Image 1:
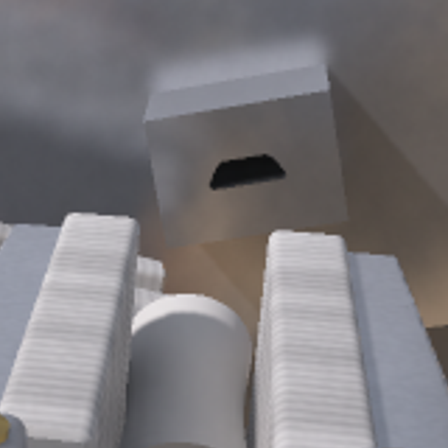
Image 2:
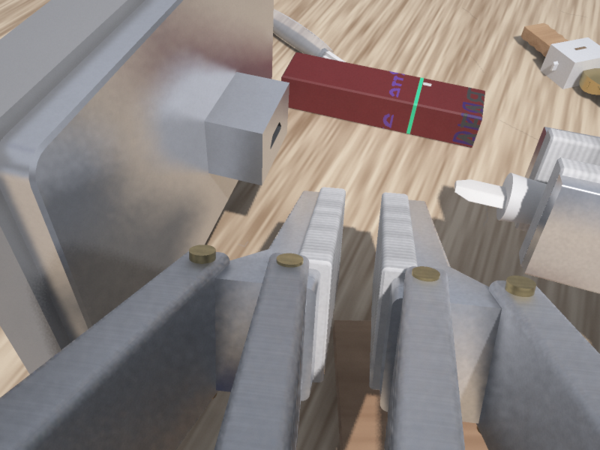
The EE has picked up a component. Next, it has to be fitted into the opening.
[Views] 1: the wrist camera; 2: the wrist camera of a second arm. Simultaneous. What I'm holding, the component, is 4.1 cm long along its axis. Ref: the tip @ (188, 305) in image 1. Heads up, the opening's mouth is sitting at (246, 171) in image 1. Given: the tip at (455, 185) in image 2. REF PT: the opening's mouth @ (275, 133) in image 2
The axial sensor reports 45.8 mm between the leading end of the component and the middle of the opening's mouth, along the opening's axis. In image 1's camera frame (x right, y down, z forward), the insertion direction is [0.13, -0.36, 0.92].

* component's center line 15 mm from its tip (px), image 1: (186, 368)
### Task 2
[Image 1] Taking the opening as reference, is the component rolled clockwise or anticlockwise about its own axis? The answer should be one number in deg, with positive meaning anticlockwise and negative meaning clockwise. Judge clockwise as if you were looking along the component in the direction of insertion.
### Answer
-14
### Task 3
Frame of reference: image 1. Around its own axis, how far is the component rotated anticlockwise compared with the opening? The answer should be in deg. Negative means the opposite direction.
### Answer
-14
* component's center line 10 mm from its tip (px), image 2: (498, 195)
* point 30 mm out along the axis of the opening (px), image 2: (392, 159)
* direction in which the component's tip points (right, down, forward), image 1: [0.11, -0.38, 0.92]
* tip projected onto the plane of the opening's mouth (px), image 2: (269, 144)
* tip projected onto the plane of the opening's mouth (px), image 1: (202, 173)
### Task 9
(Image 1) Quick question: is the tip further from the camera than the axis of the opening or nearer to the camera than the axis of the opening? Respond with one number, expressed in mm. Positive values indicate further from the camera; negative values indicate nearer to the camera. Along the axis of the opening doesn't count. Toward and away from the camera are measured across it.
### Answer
1
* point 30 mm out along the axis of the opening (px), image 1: (244, 250)
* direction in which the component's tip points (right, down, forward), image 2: [-0.97, -0.23, 0.11]
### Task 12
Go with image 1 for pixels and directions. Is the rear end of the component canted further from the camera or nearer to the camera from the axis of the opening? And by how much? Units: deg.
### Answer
1 deg further
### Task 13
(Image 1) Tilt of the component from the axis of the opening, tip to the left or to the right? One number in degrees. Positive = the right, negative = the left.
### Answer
-1
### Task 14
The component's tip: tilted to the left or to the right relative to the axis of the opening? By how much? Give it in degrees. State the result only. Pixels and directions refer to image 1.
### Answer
1 deg left
